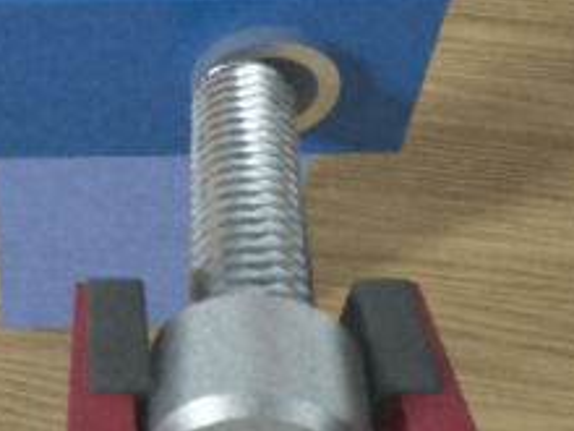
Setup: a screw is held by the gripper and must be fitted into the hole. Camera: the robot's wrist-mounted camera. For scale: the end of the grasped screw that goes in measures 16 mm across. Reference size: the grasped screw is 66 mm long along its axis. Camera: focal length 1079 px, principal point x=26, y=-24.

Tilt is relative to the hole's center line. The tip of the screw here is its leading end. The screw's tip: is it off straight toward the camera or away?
Away, by 12°.

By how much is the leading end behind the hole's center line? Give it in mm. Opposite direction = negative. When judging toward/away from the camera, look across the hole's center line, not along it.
-3.0

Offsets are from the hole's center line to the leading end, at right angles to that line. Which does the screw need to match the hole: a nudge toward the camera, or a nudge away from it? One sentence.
It needs a nudge away from the camera.

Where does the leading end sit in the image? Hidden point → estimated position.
x=242, y=98

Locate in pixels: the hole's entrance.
x=266, y=93

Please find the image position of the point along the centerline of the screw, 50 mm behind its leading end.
x=253, y=357

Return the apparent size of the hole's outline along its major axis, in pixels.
105 px

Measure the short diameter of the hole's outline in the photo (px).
68 px

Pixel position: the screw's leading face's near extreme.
x=235, y=62

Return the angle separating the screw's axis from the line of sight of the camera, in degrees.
38°

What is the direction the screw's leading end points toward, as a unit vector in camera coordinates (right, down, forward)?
[0.14, -0.52, 0.84]

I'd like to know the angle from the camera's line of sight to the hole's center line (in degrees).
49°

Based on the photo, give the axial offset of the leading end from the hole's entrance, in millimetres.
2.8 mm

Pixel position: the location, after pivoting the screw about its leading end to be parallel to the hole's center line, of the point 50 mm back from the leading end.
x=303, y=401

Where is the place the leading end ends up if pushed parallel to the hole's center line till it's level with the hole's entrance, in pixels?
x=240, y=85
